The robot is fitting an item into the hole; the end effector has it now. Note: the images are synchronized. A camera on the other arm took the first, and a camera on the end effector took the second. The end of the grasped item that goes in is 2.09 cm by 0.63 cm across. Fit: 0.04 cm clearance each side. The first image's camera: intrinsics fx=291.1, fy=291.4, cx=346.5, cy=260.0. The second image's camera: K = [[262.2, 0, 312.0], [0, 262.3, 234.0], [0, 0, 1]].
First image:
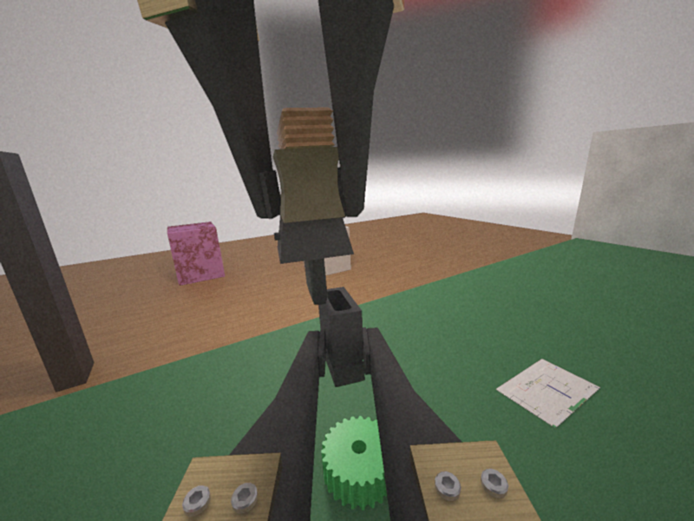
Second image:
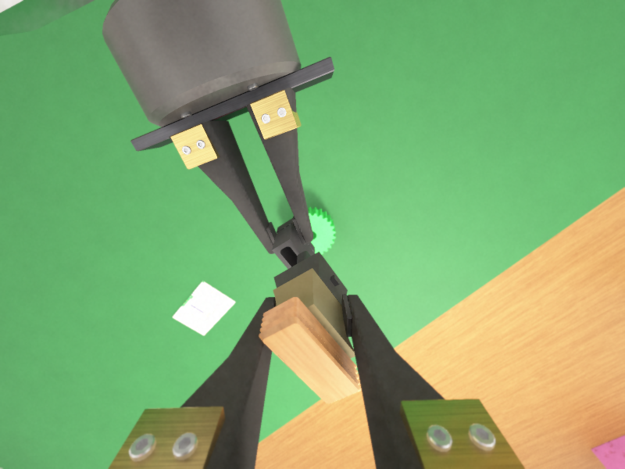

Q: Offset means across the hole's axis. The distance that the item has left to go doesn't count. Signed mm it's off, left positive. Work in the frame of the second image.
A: -10 mm
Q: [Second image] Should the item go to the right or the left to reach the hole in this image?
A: The left
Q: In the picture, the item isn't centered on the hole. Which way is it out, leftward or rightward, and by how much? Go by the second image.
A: Rightward, 10 mm
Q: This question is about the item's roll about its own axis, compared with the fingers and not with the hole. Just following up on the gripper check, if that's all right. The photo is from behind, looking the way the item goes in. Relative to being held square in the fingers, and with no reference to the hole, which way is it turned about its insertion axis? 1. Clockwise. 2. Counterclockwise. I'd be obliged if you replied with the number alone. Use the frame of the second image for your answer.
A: 2
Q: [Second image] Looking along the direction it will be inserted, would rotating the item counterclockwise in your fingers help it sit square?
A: No
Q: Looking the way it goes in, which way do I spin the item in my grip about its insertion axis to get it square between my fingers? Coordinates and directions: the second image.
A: Clockwise
